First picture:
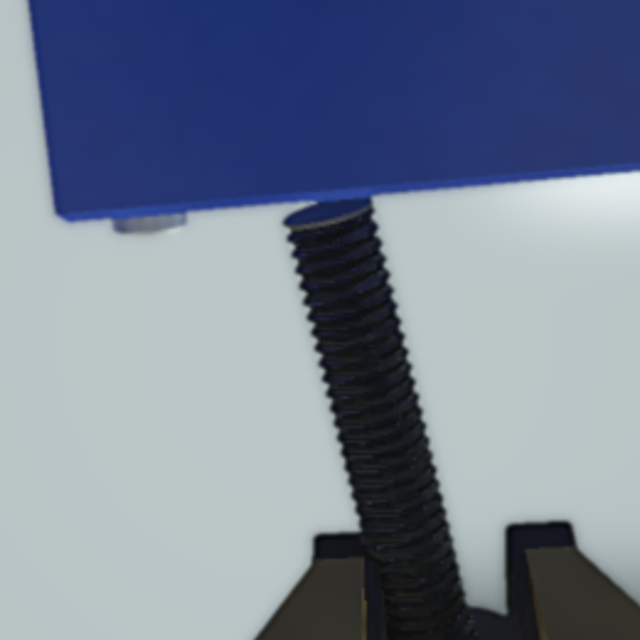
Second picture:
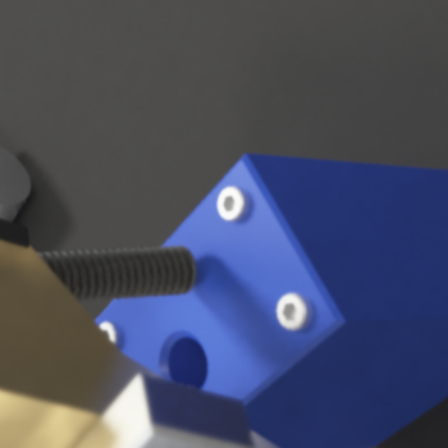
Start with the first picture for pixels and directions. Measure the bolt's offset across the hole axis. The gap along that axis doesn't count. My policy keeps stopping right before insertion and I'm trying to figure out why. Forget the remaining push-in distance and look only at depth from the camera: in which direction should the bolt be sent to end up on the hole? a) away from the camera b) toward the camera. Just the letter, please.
b

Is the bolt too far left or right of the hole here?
left

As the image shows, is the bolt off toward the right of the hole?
No

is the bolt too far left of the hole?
yes

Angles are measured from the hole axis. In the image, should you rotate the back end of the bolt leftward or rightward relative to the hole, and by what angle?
Leftward, 9°

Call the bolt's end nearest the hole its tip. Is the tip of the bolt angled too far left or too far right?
Too far left

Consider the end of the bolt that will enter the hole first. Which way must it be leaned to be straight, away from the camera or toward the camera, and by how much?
Away from the camera, 4°

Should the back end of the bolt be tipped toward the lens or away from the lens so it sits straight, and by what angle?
Toward the lens, 4°

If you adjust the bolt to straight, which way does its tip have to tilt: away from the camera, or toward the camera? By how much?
Away from the camera, 4 degrees
